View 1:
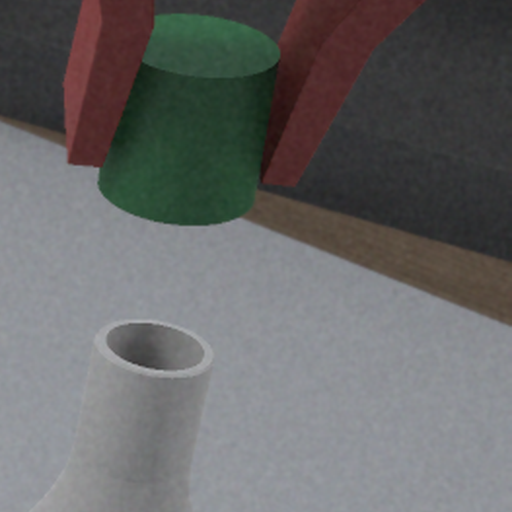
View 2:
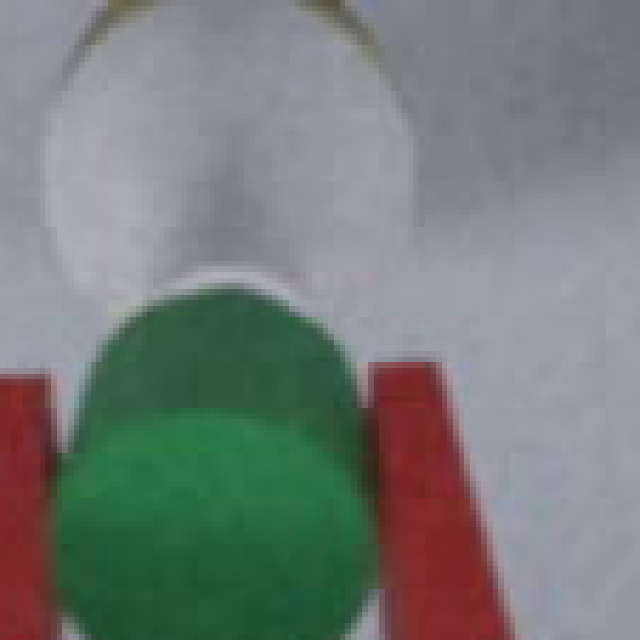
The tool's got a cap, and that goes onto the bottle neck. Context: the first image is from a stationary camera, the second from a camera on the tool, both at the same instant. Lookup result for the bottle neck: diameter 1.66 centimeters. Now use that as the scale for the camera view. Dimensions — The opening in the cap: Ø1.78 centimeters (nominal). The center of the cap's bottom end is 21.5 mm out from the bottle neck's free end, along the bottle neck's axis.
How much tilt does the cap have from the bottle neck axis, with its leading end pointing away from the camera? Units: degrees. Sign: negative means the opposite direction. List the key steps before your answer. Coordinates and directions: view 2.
Leading end at [223, 417]
20 mm back along its center line: [211, 548]
If it were straight, that would be at [224, 547]
The difference has a component of 0.9 px farther from the camera
At about 13.41 px/mm, that's 0.9 / 13.41 = 0.1 mm
Its rear end leans asin(0.1 / 20) = 0° that way
Answer: 0
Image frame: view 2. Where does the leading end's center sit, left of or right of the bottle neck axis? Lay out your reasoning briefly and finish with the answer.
Leading end at [223, 417], bottle neck at [230, 356]
Gap along the axis ≈ 21.5 mm
Pushed straight on, it lands at [222, 312]
Its miss has a component of 7.7 px left
Scale that way ≈ 11.68 px/mm
Offset = 7.7 / 11.68 = 0.7 mm
Answer: Left
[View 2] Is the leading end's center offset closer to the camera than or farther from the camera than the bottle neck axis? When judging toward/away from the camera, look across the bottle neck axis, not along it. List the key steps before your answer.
View 2: leading end at [223, 417], bottle neck at [230, 356]
View 1: leading end at [175, 192], bottle neck at [155, 346]
Let g be the gap along the axis, d the offset away from view 2's camera, and s the offset to the right in view 2
s ≈ -0.7 mm
In view 2 it looks 4.6 mm out along the axis: 0.39 g + 0.92 d + 0.01 s = 4.6
In view 1 it looks 21.0 mm out along the axis: 0.89 g - 0.44 d + 0.1 s = 21.0
Solving: g = 21.6 mm, d = -4.2 mm
Answer: Closer
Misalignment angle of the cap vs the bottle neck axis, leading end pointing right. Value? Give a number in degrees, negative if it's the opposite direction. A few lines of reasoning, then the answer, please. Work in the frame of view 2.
Leading end at [223, 417]
20 mm back along its center line: [211, 548]
If it were straight, that would be at [224, 547]
The difference has a component of 13.5 px left
At about 15.77 px/mm, that's 13.5 / 15.77 = 0.9 mm
Its rear end leans asin(0.9 / 20) = 3° that way, so its leading end points right
Answer: 3
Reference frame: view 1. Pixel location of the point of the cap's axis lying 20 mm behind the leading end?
[197, 55]
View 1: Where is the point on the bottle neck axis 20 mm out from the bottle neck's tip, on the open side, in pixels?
[182, 216]
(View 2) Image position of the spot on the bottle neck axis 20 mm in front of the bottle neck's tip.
[232, 458]
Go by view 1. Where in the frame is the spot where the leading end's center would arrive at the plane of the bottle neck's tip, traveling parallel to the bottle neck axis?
[146, 331]
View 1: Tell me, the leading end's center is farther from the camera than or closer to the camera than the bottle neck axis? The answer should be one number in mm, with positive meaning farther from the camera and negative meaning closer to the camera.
3.9
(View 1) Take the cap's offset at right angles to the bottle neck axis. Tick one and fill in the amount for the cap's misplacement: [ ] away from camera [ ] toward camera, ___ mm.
Away from camera, 3.9 mm
